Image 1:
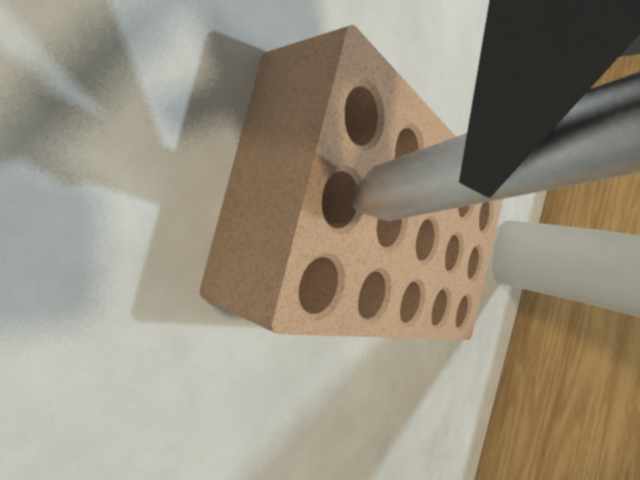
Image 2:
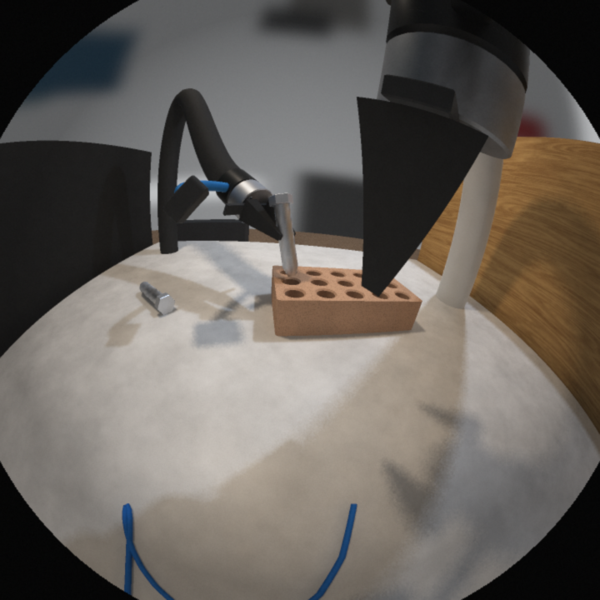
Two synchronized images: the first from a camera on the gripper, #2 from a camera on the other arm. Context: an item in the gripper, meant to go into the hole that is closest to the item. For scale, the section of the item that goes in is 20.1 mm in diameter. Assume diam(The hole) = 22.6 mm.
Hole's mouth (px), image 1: (344, 200)
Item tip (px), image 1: (360, 199)
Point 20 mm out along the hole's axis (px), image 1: (388, 204)
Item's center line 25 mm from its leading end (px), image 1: (415, 184)
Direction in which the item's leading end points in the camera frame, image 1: [-0.61, 0.11, 0.79]
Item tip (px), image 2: (291, 275)
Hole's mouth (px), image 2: (290, 280)
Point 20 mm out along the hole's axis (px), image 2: (292, 266)
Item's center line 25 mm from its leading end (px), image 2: (288, 256)
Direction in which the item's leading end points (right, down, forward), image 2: [0.13, 0.95, 0.29]
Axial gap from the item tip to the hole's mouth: 7 mm
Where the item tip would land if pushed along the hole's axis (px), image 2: (291, 280)
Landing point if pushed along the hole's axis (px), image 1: (346, 198)
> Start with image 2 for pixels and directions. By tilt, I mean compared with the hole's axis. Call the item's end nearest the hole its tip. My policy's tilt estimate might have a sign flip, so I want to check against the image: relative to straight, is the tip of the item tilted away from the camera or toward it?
The tip is tilted toward the camera.
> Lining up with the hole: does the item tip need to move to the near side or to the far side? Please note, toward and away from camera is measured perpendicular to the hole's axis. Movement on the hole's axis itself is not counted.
Near side
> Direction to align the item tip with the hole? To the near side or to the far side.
Near side
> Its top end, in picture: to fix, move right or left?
right
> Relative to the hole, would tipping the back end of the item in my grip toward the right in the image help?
Yes
